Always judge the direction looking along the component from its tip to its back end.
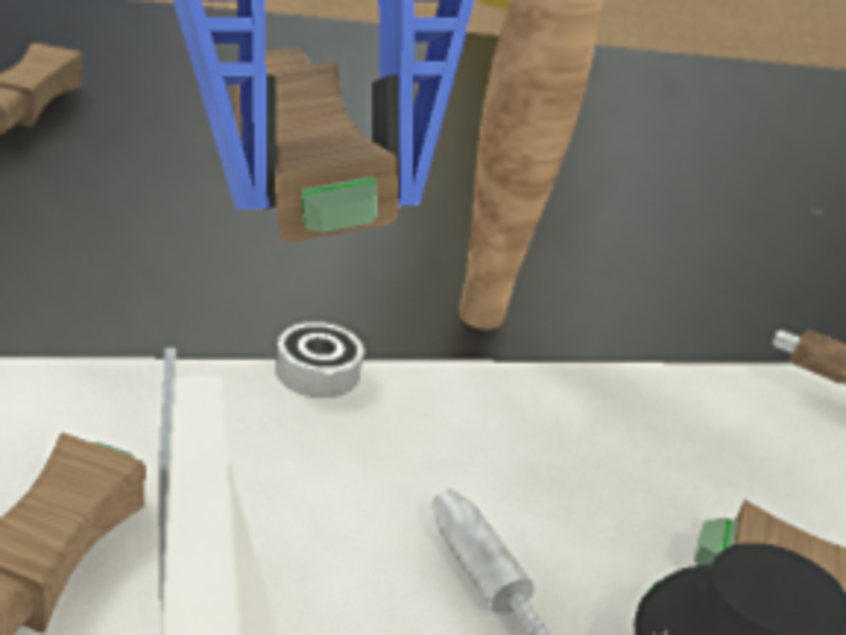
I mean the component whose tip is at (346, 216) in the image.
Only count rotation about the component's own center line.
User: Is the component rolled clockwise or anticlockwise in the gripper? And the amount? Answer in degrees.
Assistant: Anticlockwise, 10°
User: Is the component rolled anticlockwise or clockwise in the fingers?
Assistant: Anticlockwise
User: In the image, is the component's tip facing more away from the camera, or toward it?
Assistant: Toward
